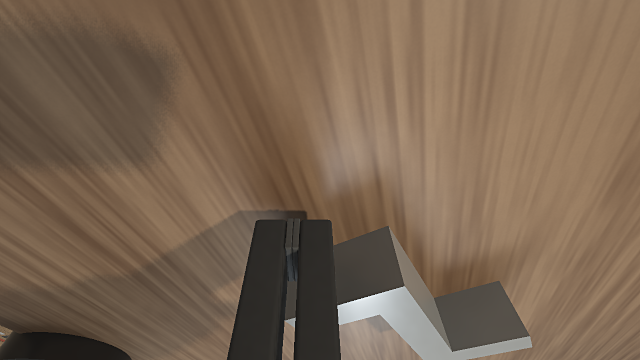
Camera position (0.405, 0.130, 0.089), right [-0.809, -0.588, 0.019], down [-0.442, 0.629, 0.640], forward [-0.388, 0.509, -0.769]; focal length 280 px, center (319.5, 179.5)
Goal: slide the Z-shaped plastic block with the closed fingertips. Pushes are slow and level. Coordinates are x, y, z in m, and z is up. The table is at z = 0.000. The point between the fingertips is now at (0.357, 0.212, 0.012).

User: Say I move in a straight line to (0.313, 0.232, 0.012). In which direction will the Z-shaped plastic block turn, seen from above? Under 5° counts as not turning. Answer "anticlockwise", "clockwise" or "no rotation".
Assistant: anticlockwise

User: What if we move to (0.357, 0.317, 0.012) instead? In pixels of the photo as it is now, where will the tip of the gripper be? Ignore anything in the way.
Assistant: (202, 325)

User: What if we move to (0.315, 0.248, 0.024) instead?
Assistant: (323, 321)

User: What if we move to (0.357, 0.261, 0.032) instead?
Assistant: (235, 325)

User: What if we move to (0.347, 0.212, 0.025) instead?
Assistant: (312, 270)

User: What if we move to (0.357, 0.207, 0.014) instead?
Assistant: (301, 231)
